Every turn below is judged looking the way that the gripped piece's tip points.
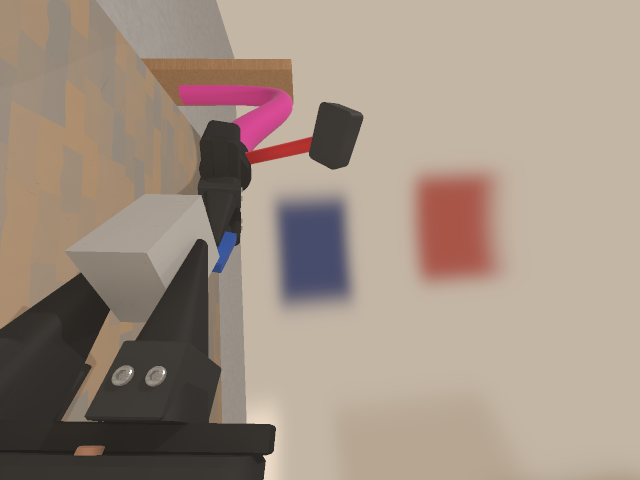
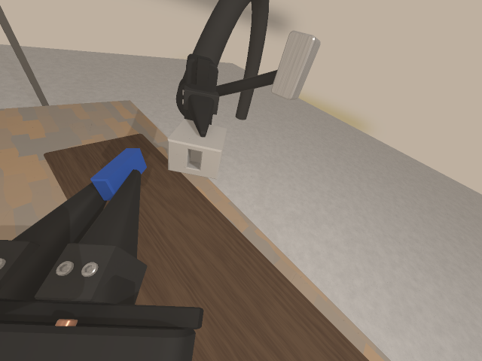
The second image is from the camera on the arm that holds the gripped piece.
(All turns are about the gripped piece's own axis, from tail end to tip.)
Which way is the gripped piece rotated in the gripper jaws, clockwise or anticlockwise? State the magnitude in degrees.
3 degrees anticlockwise
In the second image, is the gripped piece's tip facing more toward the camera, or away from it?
Away
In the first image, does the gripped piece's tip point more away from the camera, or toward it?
Toward
